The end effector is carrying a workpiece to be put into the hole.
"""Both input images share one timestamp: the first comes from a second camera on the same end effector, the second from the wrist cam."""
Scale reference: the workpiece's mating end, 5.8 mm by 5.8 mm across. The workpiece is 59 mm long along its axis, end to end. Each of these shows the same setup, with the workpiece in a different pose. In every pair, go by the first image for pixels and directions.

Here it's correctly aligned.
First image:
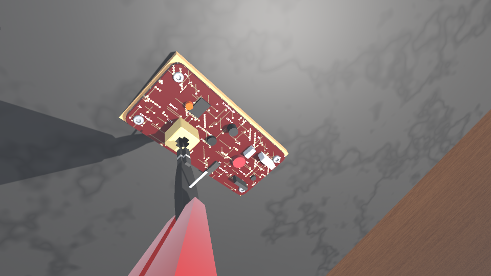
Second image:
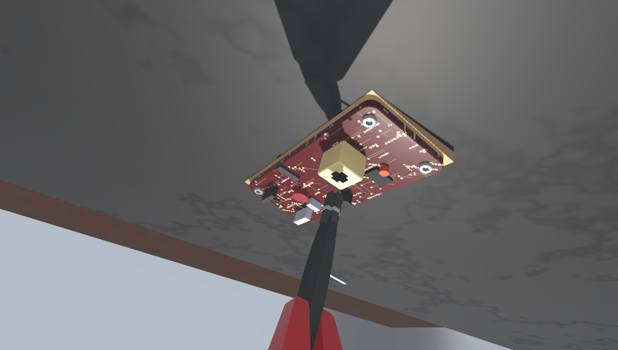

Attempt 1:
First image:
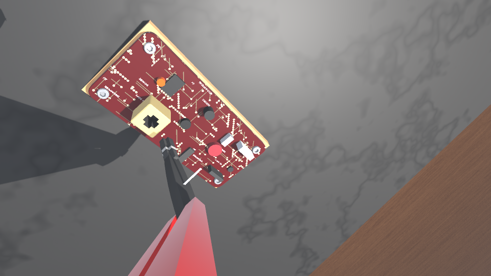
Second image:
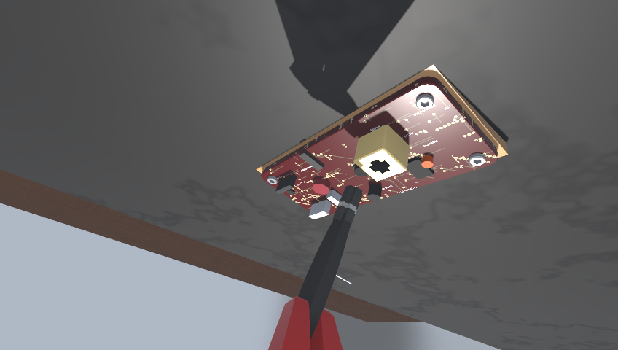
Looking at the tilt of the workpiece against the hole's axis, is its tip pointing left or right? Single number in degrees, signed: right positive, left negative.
-12
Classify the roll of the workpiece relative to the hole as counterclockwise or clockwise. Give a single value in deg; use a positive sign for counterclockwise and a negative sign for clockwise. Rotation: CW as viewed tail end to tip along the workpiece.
4
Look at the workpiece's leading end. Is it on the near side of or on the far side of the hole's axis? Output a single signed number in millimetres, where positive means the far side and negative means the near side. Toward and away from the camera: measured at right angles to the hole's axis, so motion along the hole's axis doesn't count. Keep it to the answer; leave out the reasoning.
6
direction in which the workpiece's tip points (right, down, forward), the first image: [-0.40, -0.64, 0.65]
